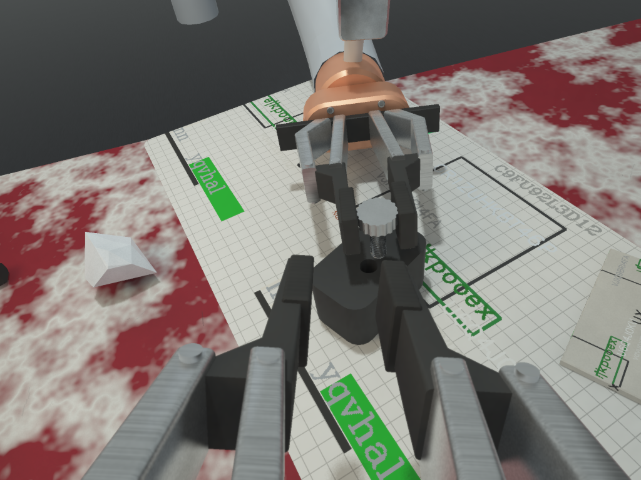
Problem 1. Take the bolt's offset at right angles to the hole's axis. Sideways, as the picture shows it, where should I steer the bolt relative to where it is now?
Further left
